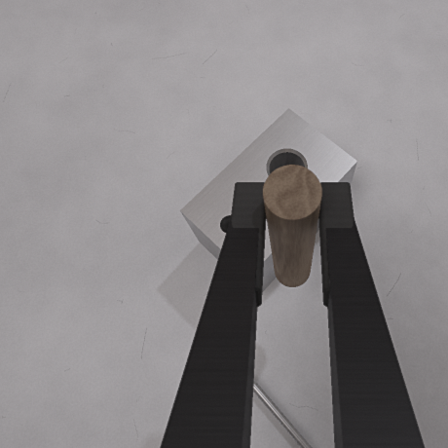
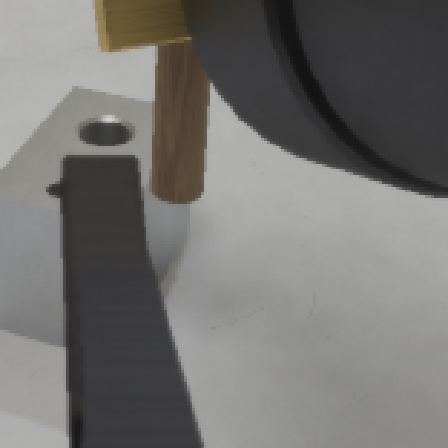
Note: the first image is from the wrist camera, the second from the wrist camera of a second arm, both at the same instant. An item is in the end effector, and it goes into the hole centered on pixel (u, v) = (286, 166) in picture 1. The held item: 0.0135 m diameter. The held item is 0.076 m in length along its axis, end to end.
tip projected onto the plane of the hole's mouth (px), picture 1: (292, 272)
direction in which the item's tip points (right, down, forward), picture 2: [0.02, 0.88, 0.47]
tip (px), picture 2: (176, 189)
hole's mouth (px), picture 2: (105, 131)
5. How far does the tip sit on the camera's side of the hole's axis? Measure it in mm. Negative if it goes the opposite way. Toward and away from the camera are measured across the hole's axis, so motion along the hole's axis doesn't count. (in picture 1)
+44.8
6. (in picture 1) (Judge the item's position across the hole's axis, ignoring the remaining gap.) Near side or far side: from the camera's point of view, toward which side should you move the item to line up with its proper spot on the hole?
Far side
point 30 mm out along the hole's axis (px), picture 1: (286, 132)
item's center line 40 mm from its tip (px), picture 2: (184, 50)
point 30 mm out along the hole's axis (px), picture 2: (107, 38)
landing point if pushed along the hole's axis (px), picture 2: (175, 211)
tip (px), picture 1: (292, 268)
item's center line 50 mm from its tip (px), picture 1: (292, 226)
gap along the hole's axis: 6.8 mm
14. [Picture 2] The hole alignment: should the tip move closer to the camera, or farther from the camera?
farther
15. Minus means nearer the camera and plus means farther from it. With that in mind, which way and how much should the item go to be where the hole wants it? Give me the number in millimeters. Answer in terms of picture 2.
+40.1 mm
